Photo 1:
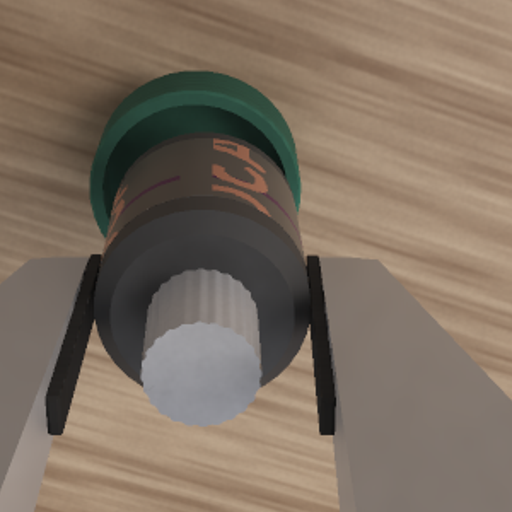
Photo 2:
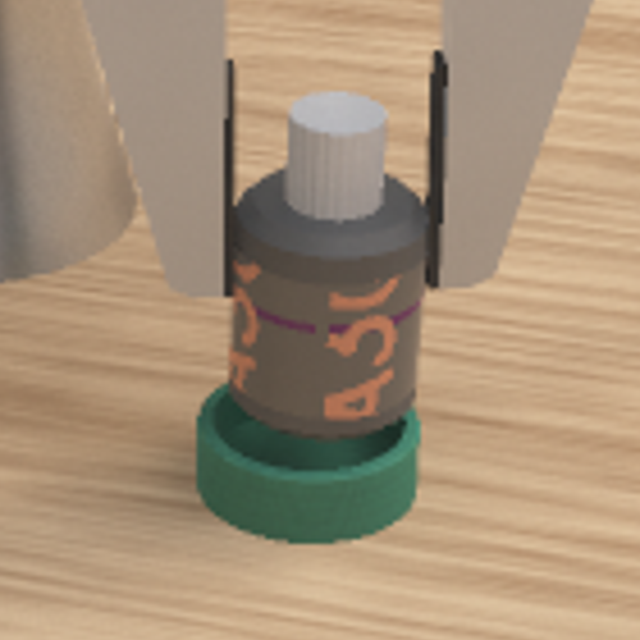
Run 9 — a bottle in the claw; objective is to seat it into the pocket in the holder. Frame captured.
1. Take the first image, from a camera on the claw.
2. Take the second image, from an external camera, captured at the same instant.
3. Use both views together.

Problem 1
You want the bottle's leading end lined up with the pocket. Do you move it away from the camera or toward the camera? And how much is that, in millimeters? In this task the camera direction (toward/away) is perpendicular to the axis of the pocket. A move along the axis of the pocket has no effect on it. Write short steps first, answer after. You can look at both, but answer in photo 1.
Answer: Photo 1: leading end at [204, 212], pocket at [195, 192]
Photo 2: leading end at [321, 399], pocket at [308, 419]
Let g be the gap along the axis, d the offset away from photo 1's camera, and s the offset to the right in photo 1
s ≈ 1.5 mm
In photo 1 it looks 2.6 mm out along the axis: 0.38 g + 0.93 d - 0.01 s = 2.6
In photo 2 it looks 2.7 mm out along the axis: 0.85 g - 0.52 d + 0.02 s = 2.7
Solving: g = 3.9 mm, d = 1.2 mm
So: Toward, 1.2 mm
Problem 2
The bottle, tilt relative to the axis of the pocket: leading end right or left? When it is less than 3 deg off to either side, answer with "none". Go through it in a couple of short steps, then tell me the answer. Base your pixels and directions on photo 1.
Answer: Leading end at [204, 212]
30 mm back along its center line: [202, 319]
If it were straight, that would be at [197, 319]
The difference has a component of 4.6 px right
At about 9.05 px/mm, that's 4.6 / 9.05 = 0.5 mm
Its back end leans asin(0.5 / 30) = 1° that way, so its leading end points left
So: none
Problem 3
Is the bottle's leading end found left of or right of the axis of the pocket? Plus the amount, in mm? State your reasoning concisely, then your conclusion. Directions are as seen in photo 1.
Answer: Leading end at [204, 212], pocket at [195, 192]
Gap along the axis ≈ 3.9 mm
Pushed straight in, it lands at [205, 201]
Its miss has a component of 11.1 px right
Scale that way ≈ 7.23 px/mm
Offset = 11.1 / 7.23 = 1.5 mm
So: Right, 1.5 mm
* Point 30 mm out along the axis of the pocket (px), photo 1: [186, 292]
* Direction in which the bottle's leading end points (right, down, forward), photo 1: [-0.03, -0.38, 0.93]
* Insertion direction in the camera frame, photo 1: [-0.01, -0.38, 0.93]
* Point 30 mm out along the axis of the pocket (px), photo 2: [316, 218]
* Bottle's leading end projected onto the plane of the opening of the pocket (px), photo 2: [320, 424]
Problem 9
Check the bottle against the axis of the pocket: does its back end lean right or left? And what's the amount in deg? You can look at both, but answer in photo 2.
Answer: Right, 1 deg
